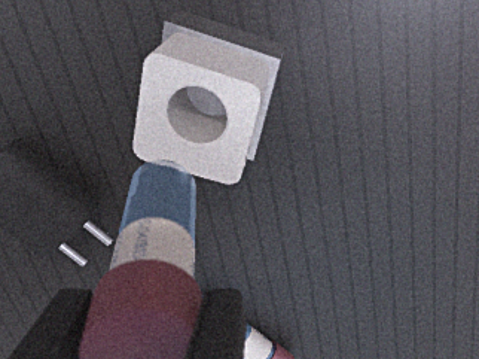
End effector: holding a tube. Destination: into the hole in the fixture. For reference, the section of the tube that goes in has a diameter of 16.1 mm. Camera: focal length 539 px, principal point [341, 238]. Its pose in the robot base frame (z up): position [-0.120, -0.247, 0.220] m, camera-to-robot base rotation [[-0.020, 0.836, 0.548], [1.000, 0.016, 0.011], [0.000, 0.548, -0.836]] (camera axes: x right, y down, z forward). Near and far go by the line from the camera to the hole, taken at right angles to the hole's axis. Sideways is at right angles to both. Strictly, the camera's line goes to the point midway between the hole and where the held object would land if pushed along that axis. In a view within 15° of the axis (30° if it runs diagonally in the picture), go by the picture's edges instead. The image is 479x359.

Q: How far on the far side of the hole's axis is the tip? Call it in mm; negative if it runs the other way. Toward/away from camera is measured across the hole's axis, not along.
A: 0.7

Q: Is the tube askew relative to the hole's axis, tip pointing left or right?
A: left

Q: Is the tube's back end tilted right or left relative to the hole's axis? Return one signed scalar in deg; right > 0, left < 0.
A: 10

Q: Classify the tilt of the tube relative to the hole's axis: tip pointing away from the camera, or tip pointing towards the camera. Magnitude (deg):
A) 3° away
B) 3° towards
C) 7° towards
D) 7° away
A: D

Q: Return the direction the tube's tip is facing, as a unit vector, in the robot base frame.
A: [0.01, -0.21, -0.98]

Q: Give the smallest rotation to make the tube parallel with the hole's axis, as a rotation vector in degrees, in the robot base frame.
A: [12, 1, 0]

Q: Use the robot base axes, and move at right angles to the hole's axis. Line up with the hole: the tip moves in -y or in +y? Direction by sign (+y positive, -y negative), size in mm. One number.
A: -1.4
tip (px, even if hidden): [164, 186]
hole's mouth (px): [196, 116]
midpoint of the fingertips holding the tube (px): [154, 312]
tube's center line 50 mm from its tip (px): [148, 308]
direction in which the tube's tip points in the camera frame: [-0.21, -0.53, 0.82]
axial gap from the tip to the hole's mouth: 45.4 mm
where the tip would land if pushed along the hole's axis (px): [201, 122]
